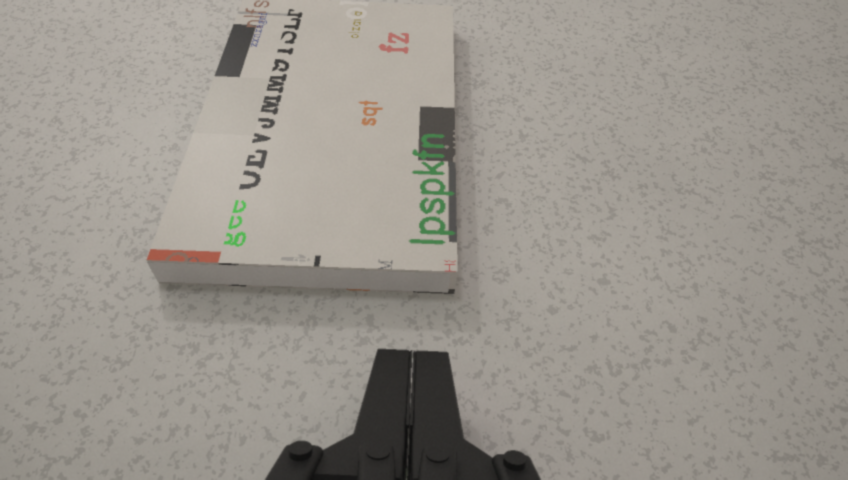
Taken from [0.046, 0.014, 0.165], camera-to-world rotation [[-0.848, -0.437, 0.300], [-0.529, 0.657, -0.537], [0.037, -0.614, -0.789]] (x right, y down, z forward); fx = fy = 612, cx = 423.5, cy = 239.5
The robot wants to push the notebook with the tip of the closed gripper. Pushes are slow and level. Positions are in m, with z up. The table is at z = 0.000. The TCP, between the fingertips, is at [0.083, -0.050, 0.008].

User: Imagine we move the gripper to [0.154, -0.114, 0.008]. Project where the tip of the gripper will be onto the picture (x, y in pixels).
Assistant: [344, 145]

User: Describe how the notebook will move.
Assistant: It slides along with almost no turn.
